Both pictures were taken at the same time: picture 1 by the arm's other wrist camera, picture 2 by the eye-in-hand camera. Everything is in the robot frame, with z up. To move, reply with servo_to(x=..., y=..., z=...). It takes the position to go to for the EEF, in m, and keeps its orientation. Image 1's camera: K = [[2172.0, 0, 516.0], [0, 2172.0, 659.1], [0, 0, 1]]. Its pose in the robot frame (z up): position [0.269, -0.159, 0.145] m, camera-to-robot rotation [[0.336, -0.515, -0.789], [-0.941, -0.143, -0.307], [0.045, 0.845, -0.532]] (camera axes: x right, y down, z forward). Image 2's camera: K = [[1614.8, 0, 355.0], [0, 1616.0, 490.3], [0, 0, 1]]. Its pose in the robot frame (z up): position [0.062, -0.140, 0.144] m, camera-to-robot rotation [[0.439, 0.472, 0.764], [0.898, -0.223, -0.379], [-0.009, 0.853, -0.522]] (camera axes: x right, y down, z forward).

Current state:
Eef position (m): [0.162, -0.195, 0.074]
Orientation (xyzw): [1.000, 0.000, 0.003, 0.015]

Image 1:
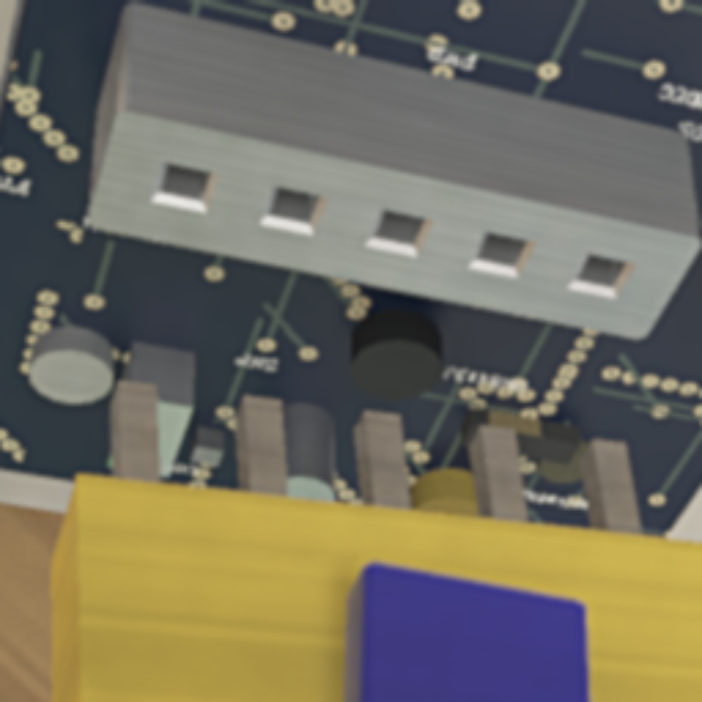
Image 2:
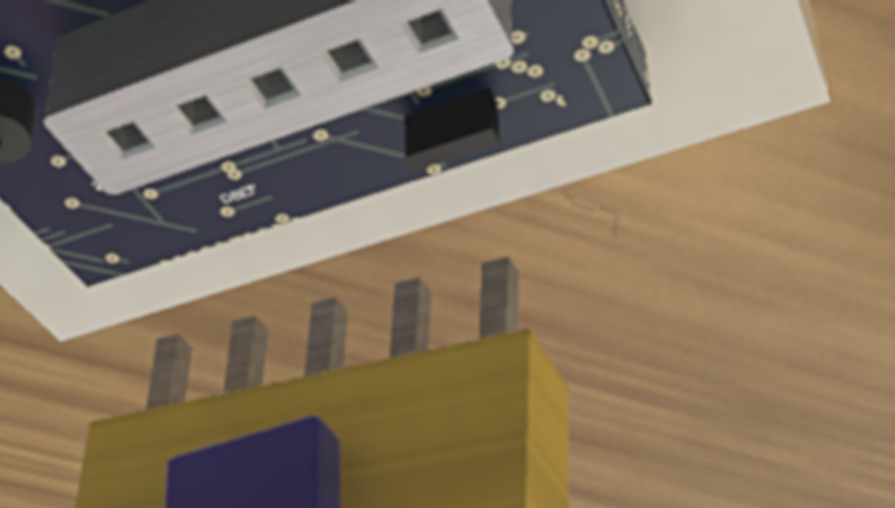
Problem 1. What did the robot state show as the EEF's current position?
[0.162, -0.195, 0.074]

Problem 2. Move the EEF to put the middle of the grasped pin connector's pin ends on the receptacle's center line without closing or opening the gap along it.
servo_to(x=0.156, y=-0.199, z=0.074)
